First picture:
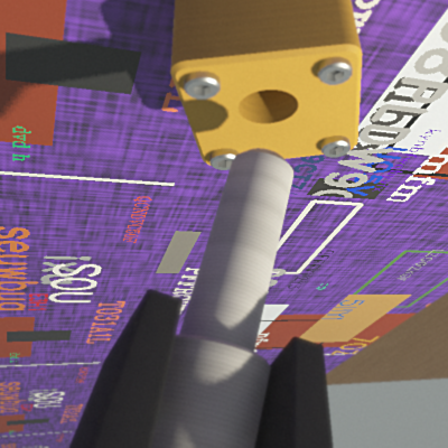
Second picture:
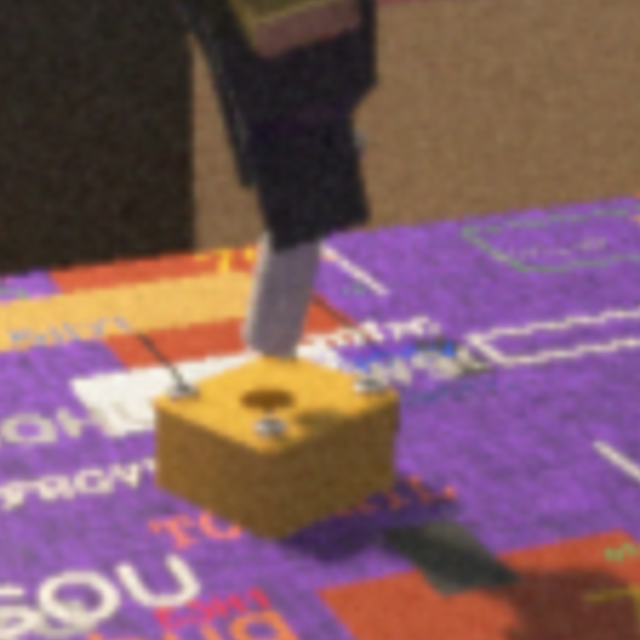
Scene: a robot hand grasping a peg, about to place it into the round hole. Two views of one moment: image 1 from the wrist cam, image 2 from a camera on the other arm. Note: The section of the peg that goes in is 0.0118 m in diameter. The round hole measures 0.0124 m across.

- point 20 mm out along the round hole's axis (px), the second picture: x=268, y=308
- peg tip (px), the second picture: x=269, y=346
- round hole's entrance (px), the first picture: x=268, y=107
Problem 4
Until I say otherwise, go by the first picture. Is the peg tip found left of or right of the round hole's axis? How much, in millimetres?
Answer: left, 1.3 mm
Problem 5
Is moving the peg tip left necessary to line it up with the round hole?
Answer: no
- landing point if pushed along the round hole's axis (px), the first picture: x=261, y=105
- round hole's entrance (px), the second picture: x=268, y=399
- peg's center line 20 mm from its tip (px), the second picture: x=288, y=262
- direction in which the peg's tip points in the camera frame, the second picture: [-0.14, 0.79, 0.59]
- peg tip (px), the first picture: x=265, y=159
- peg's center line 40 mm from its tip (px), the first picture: x=202, y=397
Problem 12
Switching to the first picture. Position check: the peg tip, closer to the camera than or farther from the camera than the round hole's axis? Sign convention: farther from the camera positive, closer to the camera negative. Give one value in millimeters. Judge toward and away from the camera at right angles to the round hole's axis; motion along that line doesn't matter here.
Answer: -0.8
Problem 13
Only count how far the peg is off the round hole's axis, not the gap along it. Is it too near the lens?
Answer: Yes
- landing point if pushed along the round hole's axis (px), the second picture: x=269, y=403
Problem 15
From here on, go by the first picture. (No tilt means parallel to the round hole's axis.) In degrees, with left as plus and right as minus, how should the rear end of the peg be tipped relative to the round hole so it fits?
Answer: -16°
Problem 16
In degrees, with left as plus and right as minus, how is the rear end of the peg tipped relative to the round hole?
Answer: +16°
